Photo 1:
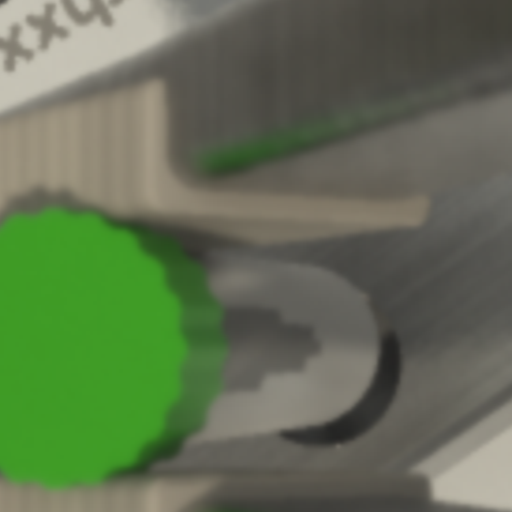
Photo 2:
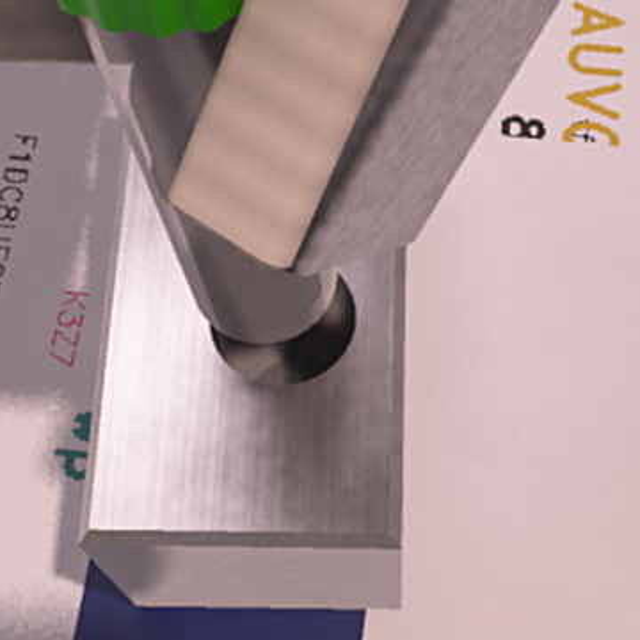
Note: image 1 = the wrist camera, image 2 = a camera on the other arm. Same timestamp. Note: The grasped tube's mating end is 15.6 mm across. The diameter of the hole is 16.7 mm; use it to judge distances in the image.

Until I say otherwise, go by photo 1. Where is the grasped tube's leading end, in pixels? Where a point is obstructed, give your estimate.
(303, 345)
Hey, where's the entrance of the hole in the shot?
(319, 364)
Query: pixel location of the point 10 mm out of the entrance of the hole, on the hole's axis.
(298, 361)
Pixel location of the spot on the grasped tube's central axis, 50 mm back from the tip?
(135, 347)
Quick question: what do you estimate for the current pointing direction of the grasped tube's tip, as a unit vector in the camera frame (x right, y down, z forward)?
[0.33, -0.01, 0.94]
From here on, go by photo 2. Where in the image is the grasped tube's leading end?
(264, 278)
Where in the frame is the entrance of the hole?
(282, 317)
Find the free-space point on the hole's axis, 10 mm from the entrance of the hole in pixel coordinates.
(274, 276)
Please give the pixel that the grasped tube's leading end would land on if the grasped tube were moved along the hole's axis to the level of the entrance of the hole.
(271, 310)
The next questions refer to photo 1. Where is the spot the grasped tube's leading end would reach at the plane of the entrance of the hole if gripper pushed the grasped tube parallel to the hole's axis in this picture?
(319, 348)
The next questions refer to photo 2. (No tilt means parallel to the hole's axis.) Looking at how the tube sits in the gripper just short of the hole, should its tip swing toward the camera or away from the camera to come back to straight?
Its tip should swing 4° toward the camera.
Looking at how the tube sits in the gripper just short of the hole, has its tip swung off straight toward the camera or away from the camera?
Its tip has swung 4° away from the camera.
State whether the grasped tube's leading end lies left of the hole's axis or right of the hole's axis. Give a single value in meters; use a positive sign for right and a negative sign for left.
-0.0011
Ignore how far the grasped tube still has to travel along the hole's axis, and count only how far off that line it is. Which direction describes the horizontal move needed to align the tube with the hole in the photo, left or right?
Right
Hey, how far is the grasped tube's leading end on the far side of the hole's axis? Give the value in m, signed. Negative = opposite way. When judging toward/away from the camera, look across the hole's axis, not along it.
0.0011
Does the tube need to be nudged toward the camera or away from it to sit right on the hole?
Toward it
